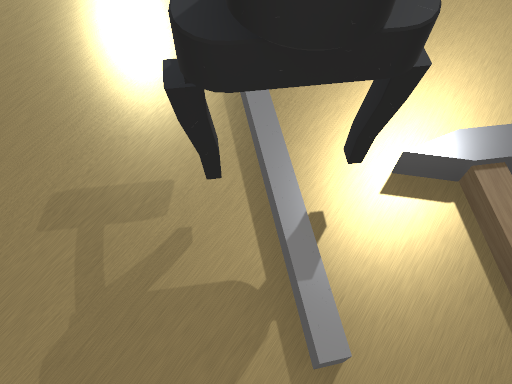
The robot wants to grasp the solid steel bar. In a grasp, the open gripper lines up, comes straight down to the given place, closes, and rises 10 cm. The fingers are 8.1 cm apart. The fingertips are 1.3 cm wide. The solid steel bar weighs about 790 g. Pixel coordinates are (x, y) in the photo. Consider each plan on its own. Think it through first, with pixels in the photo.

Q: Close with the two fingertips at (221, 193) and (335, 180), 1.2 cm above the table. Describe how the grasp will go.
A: Way in: clear.
The fingers overlap it by 1.2 cm from their tips.
Width at the pads: 1.8 cm
Once gripped, the pads press on it head-on.
Weight: about 790 g
Center of mass: (280, 185), 0.1 cm horizontally from the middle of where it's gripped
The pads can hold that.
Answer: It's held firmly, and lifts cleanly.

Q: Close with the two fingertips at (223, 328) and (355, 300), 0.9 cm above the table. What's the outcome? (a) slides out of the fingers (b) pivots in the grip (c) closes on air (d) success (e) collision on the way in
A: Way in: clear.
The fingers overlap it by 1.4 cm from their tips.
They meet a corner or a slope.
That's too steep for friction to hold.
Answer: a

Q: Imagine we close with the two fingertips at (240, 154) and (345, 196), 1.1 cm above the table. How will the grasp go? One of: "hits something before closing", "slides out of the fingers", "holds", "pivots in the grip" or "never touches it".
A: Way in: clear.
The fingers overlap it by 1.3 cm from their tips.
Width at the pads: 2.9 cm
Once gripped, the pads press on it about 35° from head-on.
Weight: about 790 g
Center of mass: (280, 185), 1.5 cm horizontally from the middle of where it's gripped
That's more twist than the pads can resist.
Answer: pivots in the grip
